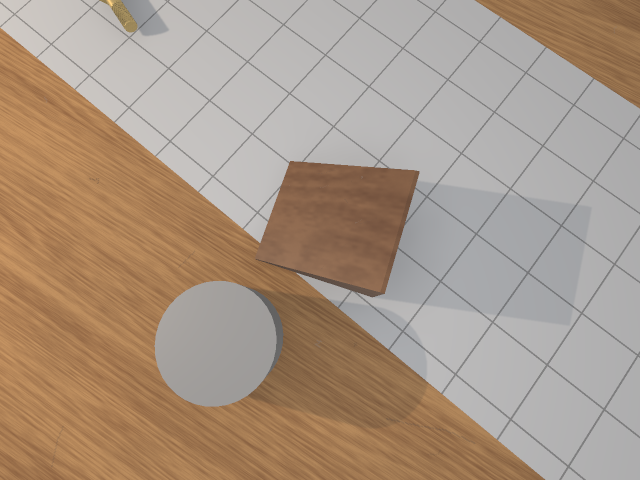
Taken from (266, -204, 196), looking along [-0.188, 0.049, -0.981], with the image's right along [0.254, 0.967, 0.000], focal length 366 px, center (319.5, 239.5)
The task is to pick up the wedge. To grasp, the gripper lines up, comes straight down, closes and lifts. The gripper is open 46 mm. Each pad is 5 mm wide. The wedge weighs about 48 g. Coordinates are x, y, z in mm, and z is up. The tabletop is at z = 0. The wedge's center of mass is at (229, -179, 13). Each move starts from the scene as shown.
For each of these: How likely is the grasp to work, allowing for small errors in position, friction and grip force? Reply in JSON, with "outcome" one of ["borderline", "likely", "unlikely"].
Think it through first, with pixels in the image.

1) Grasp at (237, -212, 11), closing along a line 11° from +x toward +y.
Open fingertips: (271, 221) and (309, 301)
Their height above the table: 11 mm
Way in: clear.
The fingers overlap it by 6 mm from their tips.
They meet a corner or a slope.
That's too steep for friction to hold.
Answer: {"outcome": "unlikely"}

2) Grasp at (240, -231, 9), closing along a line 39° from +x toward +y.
Open fingertips: (220, 249) and (291, 301)
Their height above the table: 9 mm
Way in: clear.
Between the pads: nothing. They close 8 mm to the side of it.
Answer: {"outcome": "unlikely"}
